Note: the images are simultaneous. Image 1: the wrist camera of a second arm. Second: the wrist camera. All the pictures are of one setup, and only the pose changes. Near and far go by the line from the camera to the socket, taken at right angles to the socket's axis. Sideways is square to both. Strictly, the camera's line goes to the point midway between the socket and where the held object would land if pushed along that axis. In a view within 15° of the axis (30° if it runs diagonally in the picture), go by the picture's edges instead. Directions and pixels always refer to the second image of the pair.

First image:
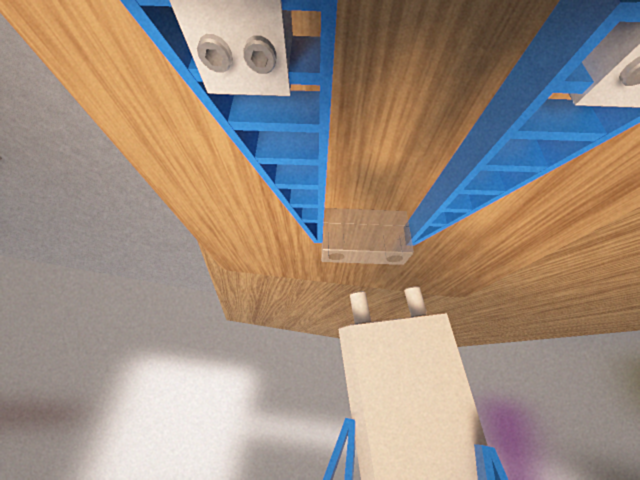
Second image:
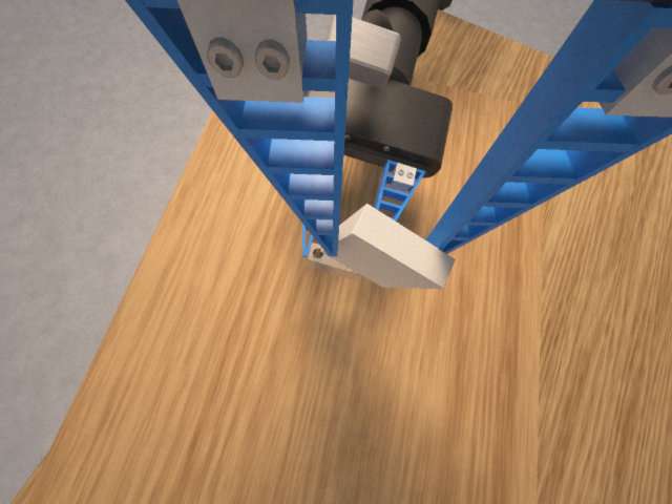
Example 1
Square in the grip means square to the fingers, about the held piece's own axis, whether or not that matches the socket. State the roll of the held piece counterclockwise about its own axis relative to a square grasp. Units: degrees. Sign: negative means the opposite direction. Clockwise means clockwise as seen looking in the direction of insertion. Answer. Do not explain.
-26
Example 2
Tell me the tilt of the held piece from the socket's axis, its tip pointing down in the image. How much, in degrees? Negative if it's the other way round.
-9
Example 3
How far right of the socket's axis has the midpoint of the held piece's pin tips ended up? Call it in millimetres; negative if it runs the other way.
7.8
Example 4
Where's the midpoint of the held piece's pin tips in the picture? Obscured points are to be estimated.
[350, 261]
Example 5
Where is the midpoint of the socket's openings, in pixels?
[336, 258]
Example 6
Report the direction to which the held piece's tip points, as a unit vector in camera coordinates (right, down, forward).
[-0.25, 0.12, 0.96]

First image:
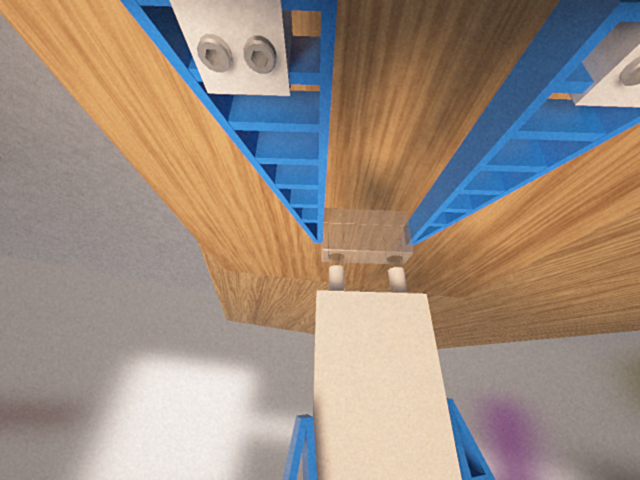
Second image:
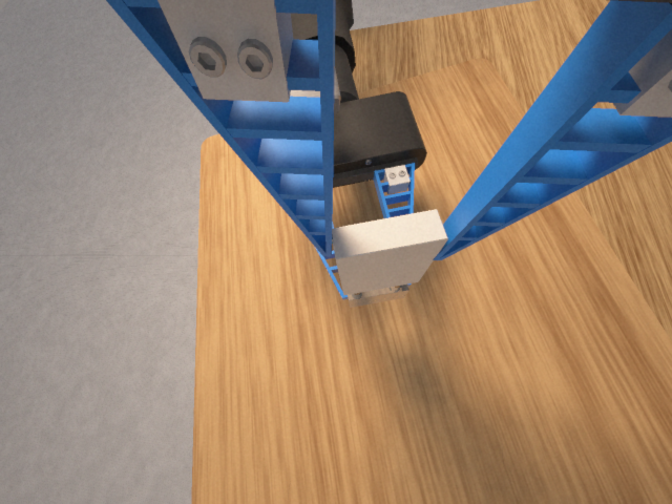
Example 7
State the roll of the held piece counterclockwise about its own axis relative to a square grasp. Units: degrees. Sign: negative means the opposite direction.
11
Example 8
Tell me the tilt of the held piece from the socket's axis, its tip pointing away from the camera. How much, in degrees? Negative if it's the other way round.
0
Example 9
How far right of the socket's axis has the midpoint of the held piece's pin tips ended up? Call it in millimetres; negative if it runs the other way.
0.1
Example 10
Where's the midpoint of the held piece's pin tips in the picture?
[377, 283]
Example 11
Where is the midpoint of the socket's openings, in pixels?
[376, 285]
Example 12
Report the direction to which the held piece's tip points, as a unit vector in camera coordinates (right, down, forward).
[0.08, 0.39, 0.92]

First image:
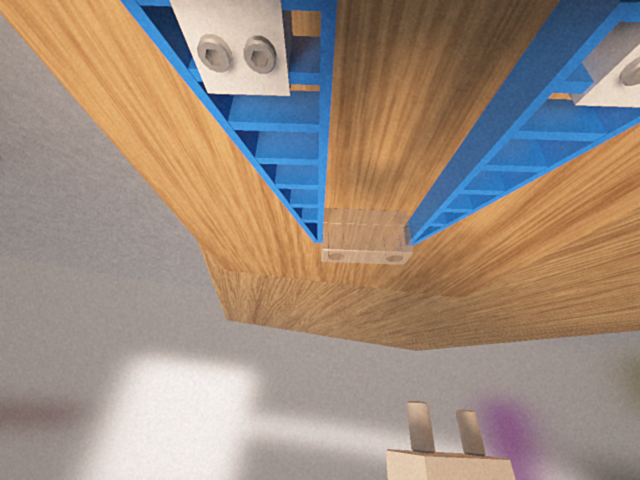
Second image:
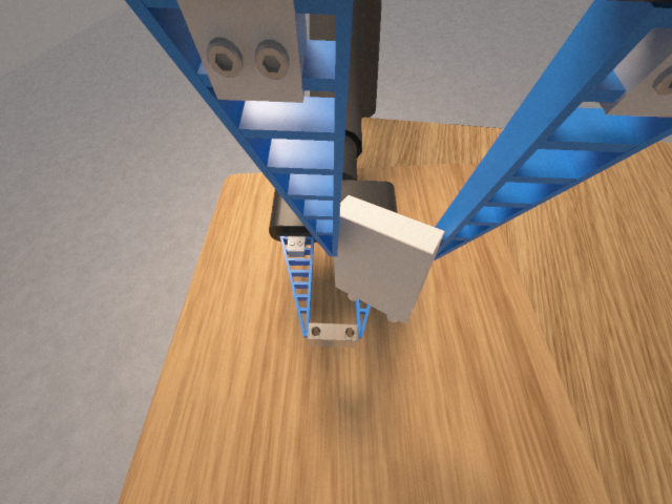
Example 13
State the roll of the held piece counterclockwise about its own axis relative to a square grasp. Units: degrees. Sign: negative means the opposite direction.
-32
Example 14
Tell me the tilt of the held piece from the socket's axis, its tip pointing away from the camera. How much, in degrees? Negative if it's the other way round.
-7
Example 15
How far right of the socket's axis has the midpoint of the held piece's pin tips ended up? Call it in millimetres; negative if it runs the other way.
24.3
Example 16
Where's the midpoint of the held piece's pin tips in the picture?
[372, 306]
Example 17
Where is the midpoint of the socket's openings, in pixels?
[332, 331]
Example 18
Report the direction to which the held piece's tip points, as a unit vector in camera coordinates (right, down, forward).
[0.03, 0.65, 0.76]

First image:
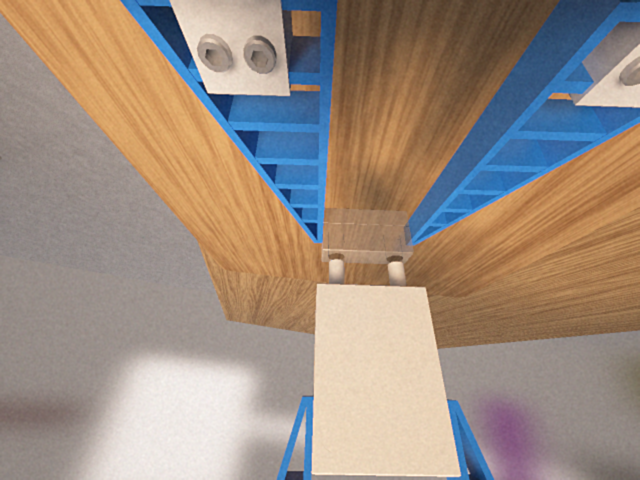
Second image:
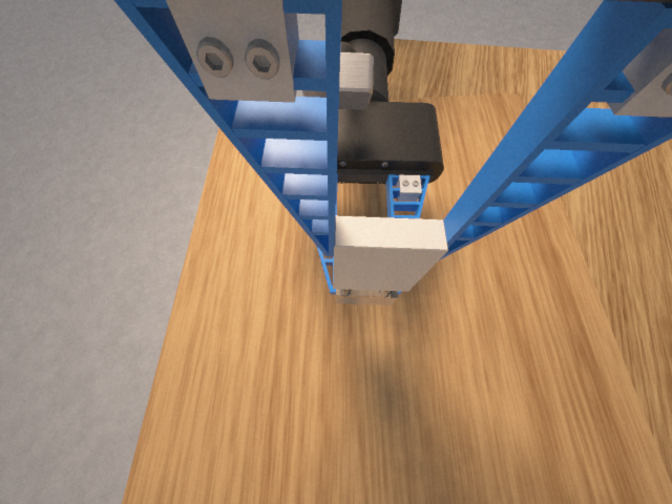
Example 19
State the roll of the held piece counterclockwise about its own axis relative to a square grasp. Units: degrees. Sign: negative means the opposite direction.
0
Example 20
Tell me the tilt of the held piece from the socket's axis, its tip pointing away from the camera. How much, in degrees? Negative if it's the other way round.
0
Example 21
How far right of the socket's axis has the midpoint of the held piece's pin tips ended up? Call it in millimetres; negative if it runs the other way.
0.0
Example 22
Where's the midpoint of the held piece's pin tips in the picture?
[367, 285]
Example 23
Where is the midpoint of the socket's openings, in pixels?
[367, 286]
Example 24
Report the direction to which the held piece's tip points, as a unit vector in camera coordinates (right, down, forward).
[-0.02, 0.41, 0.91]

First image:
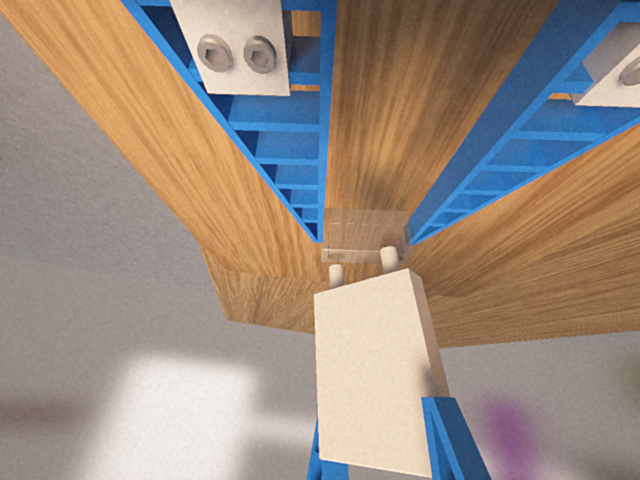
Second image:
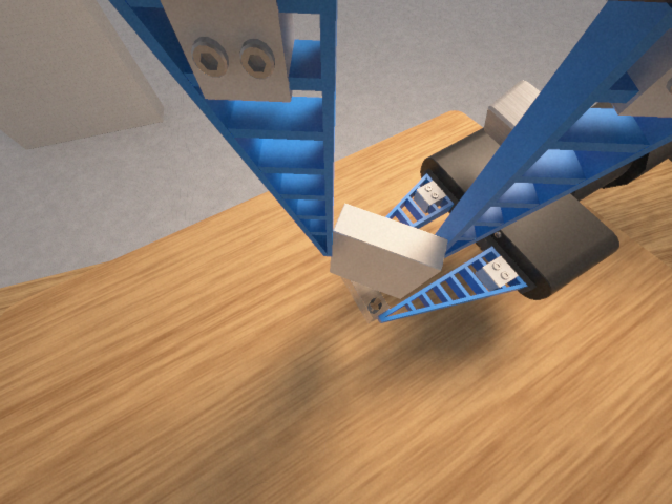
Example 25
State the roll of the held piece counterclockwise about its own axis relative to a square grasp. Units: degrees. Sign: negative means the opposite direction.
-19
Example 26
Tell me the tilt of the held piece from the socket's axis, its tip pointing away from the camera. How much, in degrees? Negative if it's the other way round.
3
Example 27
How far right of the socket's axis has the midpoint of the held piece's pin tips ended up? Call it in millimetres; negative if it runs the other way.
-1.3
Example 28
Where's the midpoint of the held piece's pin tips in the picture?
[364, 280]
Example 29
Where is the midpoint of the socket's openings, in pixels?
[365, 285]
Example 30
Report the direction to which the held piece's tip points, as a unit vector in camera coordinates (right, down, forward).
[-0.04, 0.35, 0.93]
